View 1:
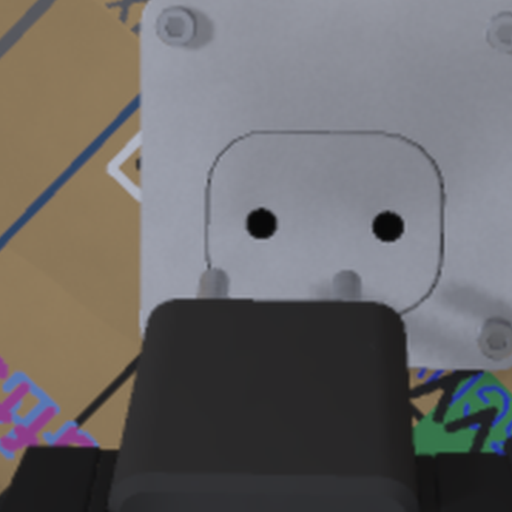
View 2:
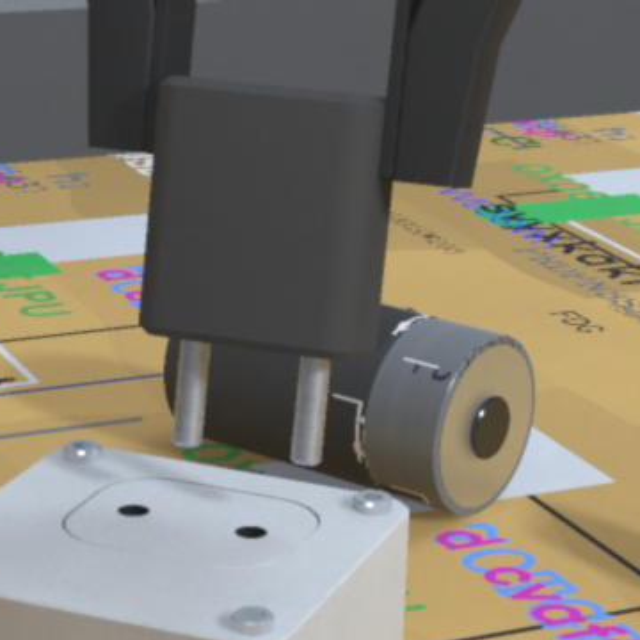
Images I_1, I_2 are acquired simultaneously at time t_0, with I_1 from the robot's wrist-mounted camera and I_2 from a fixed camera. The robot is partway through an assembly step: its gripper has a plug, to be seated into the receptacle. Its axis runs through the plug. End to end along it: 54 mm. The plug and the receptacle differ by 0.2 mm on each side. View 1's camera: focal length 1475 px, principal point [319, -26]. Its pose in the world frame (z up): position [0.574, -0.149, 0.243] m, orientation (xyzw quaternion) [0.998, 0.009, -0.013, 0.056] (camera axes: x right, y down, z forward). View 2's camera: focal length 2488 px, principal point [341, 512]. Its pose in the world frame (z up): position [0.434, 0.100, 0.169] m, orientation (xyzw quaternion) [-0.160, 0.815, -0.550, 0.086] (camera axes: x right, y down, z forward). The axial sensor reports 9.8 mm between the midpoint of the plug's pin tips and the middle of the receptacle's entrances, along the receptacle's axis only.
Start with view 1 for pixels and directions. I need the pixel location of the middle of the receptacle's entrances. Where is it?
[324, 225]
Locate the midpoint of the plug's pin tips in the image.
[280, 280]
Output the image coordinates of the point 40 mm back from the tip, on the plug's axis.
[268, 460]
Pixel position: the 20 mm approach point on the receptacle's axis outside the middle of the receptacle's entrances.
[321, 266]
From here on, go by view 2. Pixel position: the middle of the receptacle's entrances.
[191, 521]
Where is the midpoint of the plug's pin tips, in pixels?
[245, 454]
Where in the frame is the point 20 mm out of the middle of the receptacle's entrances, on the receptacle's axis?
[193, 393]
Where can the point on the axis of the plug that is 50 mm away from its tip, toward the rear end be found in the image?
[278, 112]
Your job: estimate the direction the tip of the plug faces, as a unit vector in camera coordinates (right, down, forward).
[-0.10, 0.98, 0.16]
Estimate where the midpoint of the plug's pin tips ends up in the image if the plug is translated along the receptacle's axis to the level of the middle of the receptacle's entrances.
[243, 515]
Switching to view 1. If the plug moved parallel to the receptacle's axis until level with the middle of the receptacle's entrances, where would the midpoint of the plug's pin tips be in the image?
[284, 259]
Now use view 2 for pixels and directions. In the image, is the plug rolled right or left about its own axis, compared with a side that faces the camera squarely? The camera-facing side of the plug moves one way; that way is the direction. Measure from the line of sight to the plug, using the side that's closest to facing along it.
left
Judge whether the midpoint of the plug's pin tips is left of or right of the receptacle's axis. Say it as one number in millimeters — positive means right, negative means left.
8
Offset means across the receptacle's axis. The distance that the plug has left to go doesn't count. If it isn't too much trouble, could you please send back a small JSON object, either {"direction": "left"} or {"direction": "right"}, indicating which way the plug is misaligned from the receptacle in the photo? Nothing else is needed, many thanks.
{"direction": "right"}
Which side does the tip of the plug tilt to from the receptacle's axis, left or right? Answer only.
left
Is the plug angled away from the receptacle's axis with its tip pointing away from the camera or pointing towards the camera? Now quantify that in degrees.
towards, 13°
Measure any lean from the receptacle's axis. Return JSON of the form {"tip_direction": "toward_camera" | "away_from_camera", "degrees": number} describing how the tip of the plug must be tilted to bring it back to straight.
{"tip_direction": "away_from_camera", "degrees": 13}
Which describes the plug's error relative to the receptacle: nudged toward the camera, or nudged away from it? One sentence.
It's nudged away from the camera.
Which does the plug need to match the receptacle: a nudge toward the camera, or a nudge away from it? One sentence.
It needs a nudge toward the camera.
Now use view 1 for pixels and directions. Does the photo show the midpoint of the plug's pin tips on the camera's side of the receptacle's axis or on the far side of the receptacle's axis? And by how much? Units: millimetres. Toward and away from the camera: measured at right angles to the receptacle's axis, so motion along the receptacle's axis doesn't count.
far side, 6 mm
